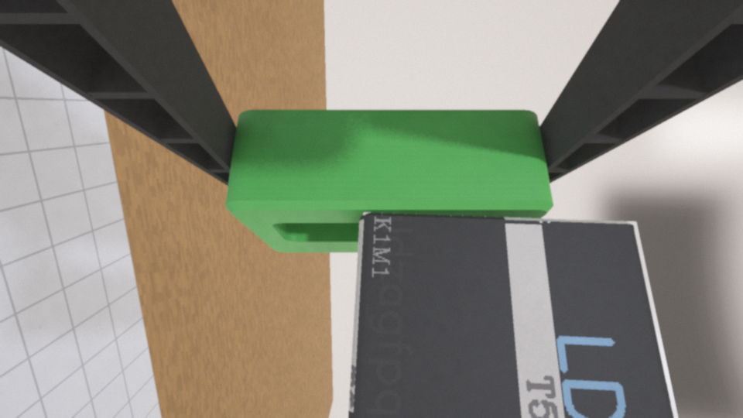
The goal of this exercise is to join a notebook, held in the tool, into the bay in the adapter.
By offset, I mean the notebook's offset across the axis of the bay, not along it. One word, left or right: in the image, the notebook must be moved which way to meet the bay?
left
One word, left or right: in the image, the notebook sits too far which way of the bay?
right
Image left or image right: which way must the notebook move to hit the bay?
Image left
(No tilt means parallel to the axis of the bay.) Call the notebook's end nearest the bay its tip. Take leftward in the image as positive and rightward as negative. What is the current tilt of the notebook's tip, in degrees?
-3°
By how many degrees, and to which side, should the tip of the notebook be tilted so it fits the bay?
3° to the left
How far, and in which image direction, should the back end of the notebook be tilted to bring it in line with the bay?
3° to the right
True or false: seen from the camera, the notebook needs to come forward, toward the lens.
False
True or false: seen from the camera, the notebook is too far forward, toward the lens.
True
